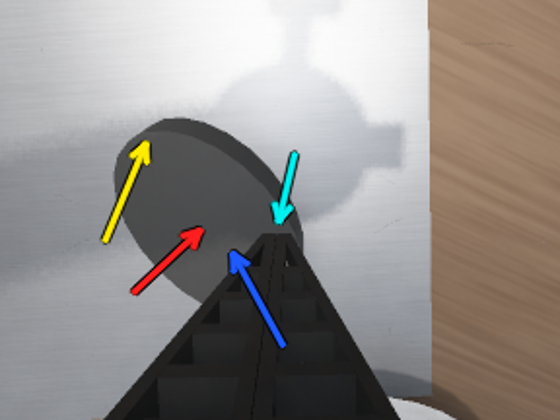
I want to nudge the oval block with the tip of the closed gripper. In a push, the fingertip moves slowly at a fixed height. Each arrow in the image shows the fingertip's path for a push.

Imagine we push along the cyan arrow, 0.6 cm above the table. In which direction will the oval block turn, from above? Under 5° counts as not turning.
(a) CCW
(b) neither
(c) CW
c
